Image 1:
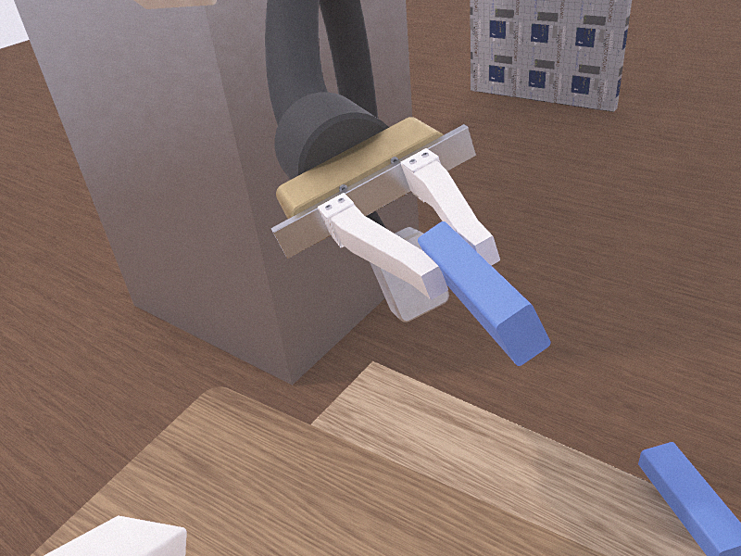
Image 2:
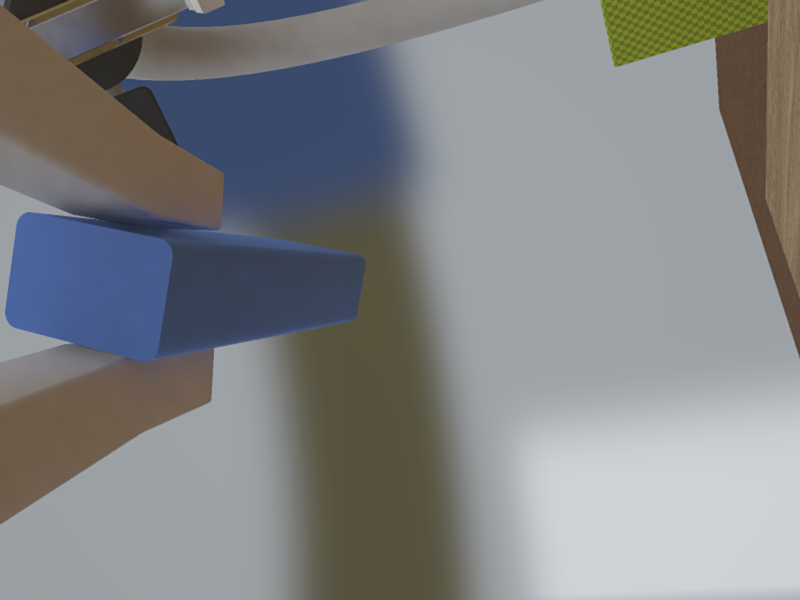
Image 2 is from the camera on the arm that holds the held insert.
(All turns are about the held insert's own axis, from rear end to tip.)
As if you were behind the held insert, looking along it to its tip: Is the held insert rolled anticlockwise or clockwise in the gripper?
Clockwise
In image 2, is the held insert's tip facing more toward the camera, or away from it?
Away
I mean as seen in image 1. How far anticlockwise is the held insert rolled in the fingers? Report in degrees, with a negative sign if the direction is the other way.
8
